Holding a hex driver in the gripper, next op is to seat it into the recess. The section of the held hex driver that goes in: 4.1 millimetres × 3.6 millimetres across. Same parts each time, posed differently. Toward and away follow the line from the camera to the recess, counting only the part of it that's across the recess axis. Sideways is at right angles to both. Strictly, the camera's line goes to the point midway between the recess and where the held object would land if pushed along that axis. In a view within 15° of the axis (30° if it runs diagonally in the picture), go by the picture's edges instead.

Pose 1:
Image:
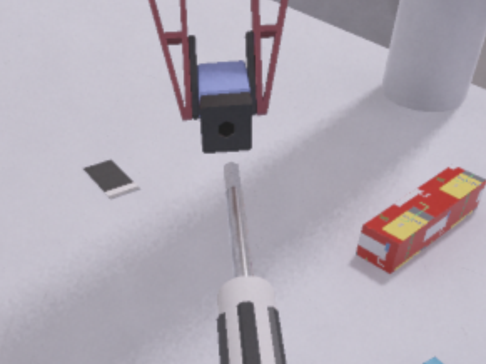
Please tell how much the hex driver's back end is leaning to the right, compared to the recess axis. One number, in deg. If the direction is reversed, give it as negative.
0

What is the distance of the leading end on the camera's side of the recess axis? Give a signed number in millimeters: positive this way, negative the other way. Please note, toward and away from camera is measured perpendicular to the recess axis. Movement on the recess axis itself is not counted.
0.0

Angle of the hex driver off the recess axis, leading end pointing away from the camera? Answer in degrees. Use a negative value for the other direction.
0
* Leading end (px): (230, 167)
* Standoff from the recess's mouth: 16.3 mm

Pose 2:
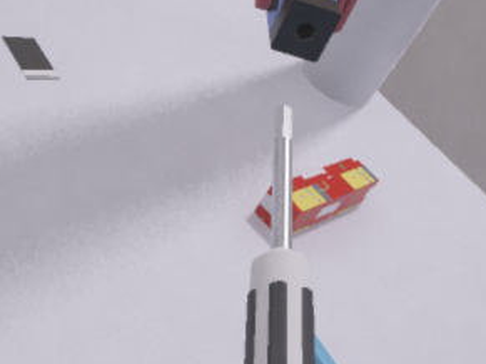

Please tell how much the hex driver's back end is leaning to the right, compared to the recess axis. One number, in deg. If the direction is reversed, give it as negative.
-6

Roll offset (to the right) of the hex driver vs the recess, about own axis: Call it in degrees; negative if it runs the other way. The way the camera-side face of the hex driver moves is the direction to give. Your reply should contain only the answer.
-22

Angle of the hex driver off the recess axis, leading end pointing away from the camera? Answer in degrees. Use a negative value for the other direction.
-4
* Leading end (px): (283, 111)
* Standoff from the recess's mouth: 29.8 mm

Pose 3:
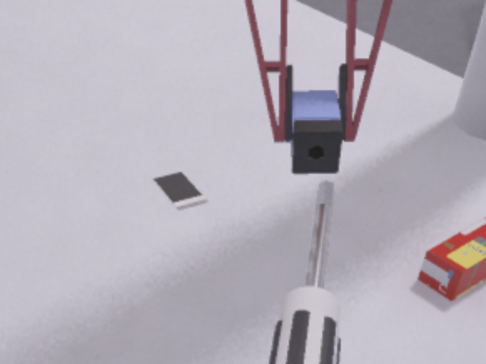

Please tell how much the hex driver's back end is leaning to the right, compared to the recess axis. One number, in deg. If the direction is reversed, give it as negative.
-7

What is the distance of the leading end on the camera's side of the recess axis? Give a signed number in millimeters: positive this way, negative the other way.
8.6

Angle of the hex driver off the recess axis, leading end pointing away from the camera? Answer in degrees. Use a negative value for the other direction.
3
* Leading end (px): (326, 186)
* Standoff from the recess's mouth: 27.5 mm

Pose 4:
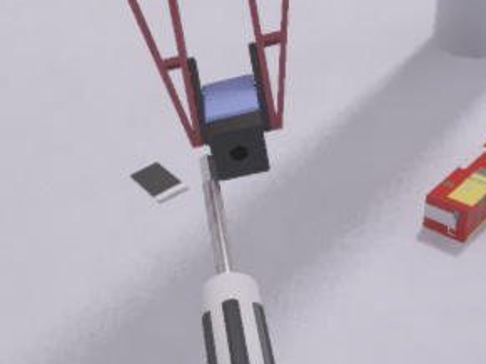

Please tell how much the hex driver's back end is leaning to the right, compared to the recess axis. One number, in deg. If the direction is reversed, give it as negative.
2

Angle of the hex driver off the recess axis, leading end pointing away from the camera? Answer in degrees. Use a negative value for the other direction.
-1
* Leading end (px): (206, 160)
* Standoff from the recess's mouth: 1.6 mm

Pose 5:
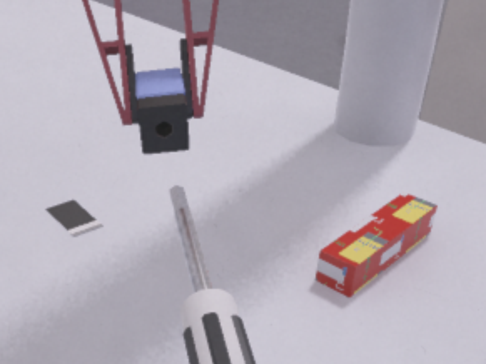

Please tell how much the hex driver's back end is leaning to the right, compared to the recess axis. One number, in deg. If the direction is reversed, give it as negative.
5

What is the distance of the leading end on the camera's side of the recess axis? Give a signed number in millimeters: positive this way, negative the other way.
-4.5

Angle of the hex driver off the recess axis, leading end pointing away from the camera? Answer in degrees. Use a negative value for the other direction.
-1
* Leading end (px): (176, 191)
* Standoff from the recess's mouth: 23.2 mm

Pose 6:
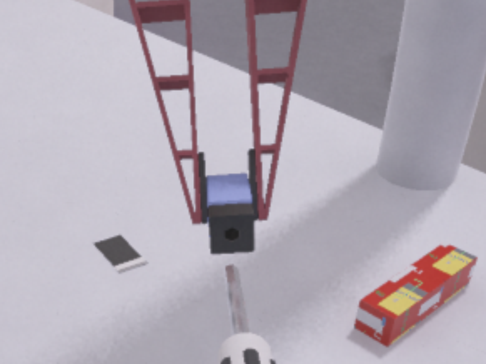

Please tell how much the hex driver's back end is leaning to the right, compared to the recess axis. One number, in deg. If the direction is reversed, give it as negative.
1

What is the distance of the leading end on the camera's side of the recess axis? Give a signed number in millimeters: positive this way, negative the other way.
3.2

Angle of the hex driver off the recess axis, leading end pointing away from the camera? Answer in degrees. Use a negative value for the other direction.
14
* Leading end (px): (230, 270)
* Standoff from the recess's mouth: 20.1 mm

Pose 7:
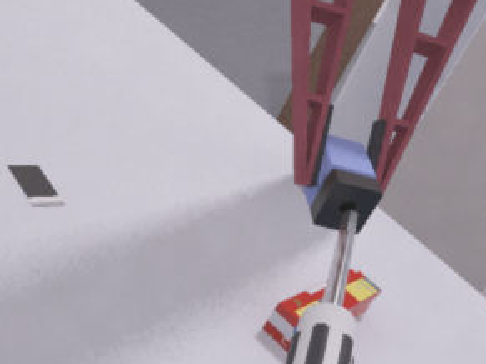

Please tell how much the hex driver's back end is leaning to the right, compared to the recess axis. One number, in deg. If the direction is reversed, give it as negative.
-15

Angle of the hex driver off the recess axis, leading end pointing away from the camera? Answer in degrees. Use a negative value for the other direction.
13
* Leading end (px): (350, 216)
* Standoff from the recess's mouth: 2.8 mm

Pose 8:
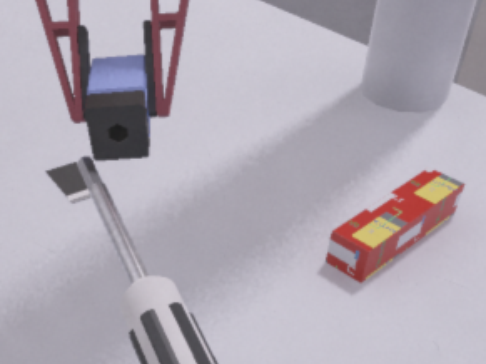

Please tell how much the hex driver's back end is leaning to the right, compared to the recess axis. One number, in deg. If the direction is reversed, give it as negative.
21

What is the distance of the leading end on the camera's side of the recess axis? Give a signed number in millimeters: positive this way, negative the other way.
-7.4

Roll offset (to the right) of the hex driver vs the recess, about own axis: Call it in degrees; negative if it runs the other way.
-18

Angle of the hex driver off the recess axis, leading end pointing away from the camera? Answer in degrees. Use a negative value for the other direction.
-1
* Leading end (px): (84, 161)
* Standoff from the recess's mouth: 1.8 mm
